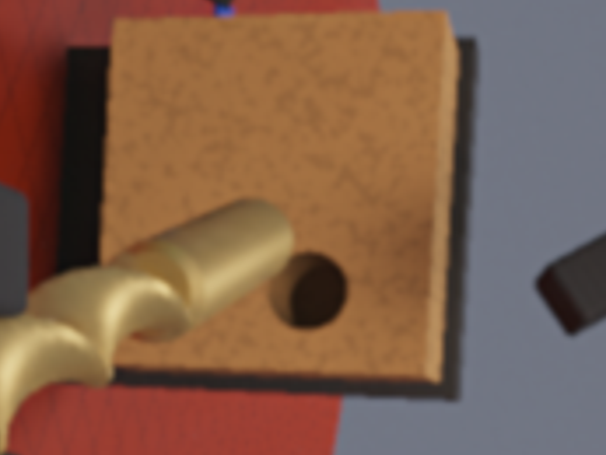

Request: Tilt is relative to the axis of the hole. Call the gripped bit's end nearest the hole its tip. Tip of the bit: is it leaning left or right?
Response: Right.
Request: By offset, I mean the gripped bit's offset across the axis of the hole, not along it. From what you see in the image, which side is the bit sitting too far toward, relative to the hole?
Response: The right
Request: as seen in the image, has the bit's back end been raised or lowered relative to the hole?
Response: it's been lowered.
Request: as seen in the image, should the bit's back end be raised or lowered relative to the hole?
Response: it should be raised.
